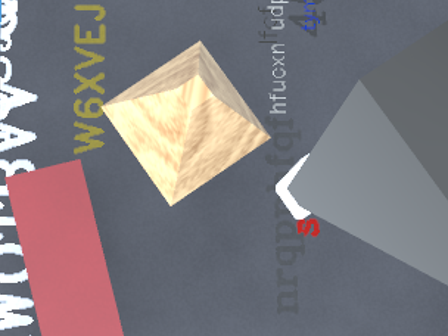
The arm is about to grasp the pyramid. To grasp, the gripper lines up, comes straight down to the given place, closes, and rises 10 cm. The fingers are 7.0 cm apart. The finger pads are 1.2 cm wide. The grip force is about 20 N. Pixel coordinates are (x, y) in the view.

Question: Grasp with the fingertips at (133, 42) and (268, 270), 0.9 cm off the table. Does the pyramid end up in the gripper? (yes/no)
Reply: yes
